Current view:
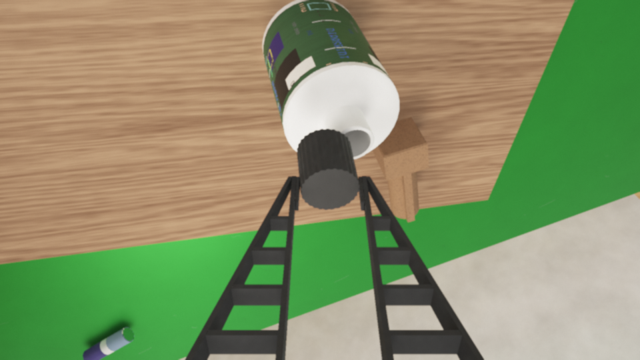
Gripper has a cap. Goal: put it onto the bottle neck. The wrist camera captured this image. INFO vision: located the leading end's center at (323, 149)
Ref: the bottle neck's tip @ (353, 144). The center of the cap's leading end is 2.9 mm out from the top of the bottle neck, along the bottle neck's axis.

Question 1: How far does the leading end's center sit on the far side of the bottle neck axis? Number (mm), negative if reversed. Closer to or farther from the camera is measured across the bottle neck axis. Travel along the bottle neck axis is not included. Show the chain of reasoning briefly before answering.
Leading end at (323, 149), bottle neck at (353, 144)
Gap along the axis ≈ 2.9 mm
Pushed straight on, it lands at (322, 145)
Its miss has a component of 9.9 px closer to the camera
Scale that way ≈ 1.62 px/mm
Offset = 9.9 / 1.62 = 6.1 mm
So: -6.1

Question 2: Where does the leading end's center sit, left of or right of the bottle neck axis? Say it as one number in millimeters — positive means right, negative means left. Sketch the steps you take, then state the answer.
Leading end at (323, 149), bottle neck at (353, 144)
Gap along the axis ≈ 2.9 mm
Pushed straight on, it lands at (322, 145)
Its miss has a component of 29.7 px left
Scale that way ≈ 2.2 px/mm
Offset = 29.7 / 2.2 = 13.5 mm
So: -13.5

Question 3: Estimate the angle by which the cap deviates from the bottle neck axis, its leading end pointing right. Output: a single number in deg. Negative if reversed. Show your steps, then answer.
Leading end at (323, 149)
20 mm back along its center line: (328, 181)
If it were straight, that would be at (334, 180)
The difference has a component of 5.9 px left
At about 2.38 px/mm, that's 5.9 / 2.38 = 2.5 mm
Its tail end leans asin(2.5 / 20) = 7° that way, so its leading end points right
So: 7
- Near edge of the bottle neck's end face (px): (348, 129)
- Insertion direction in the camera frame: [-0.22, -0.68, 0.70]
